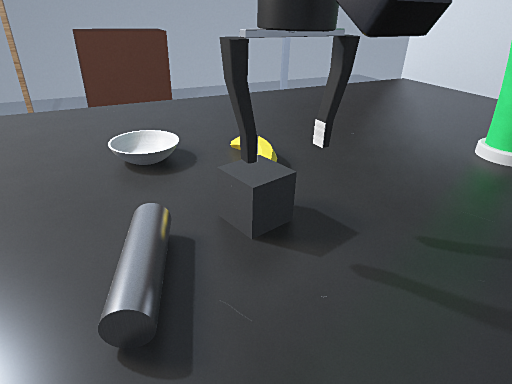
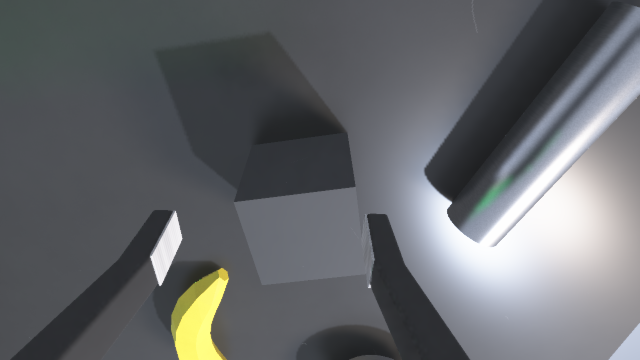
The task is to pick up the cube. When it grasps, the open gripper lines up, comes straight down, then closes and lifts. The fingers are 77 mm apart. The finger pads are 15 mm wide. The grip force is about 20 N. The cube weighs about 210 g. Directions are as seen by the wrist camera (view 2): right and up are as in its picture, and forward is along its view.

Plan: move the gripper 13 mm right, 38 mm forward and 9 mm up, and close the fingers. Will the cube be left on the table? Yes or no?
No
